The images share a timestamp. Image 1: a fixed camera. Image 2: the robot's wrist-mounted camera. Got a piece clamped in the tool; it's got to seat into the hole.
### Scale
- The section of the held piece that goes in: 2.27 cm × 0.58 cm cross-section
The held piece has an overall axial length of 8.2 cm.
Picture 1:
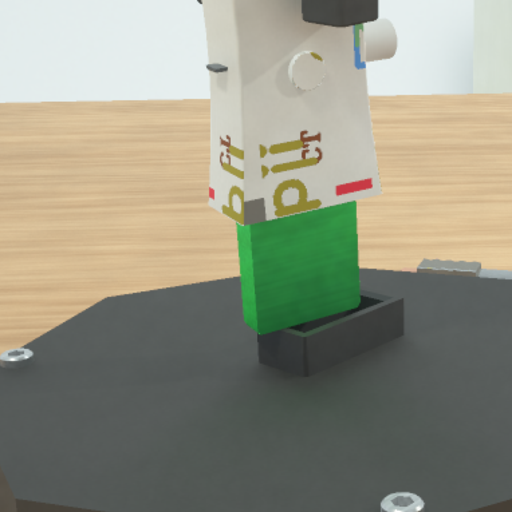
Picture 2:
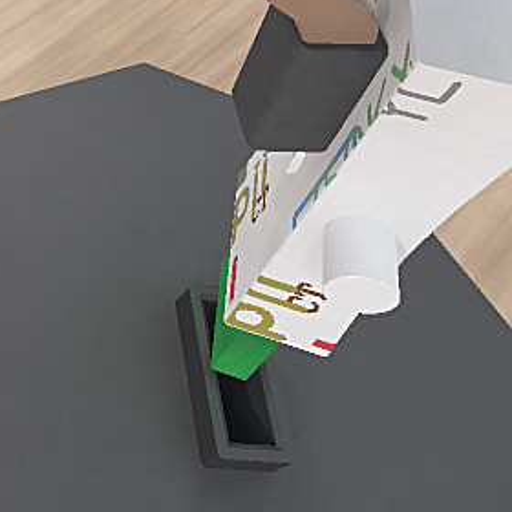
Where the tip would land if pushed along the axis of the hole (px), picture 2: (229, 320)
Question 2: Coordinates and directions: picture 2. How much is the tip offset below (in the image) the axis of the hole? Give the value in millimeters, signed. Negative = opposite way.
-8.5
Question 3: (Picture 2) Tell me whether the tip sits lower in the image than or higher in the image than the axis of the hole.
Higher
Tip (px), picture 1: (303, 316)
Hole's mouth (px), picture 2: (239, 367)
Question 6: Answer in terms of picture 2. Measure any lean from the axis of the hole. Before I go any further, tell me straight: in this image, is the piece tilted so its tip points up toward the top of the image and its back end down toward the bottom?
No
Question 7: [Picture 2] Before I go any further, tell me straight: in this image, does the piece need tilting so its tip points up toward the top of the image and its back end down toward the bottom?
Yes
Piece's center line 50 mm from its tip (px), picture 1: (288, 64)
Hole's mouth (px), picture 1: (332, 309)
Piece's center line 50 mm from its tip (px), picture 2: (348, 163)
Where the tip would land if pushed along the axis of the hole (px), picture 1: (303, 320)
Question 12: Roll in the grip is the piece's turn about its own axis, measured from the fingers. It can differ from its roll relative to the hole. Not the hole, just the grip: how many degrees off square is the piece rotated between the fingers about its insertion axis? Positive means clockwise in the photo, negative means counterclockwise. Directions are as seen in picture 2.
18°
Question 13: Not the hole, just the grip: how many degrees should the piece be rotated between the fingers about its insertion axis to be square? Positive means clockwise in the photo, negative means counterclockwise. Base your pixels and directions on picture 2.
-18°
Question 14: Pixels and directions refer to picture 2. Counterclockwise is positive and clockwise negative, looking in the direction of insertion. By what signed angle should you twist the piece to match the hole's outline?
+18°
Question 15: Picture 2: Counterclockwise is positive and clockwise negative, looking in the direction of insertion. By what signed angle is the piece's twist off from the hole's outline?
-18°
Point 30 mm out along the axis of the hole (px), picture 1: (328, 163)
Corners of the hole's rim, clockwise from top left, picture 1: (274, 321), (358, 290), (387, 297), (304, 330)
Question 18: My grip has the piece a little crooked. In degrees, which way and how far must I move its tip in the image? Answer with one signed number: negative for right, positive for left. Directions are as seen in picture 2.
2°
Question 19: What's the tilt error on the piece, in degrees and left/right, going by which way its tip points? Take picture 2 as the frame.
2° right
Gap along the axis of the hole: 1.0 mm
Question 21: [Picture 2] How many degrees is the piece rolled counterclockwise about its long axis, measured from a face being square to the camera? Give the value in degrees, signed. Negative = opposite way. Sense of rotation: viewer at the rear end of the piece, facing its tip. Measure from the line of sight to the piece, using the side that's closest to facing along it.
25
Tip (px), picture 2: (231, 318)
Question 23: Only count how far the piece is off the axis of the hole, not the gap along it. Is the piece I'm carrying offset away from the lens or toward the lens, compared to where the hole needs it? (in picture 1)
It's offset toward the lens.
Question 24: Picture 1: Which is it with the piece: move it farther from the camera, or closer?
Move it farther from the camera, 6.2 mm.
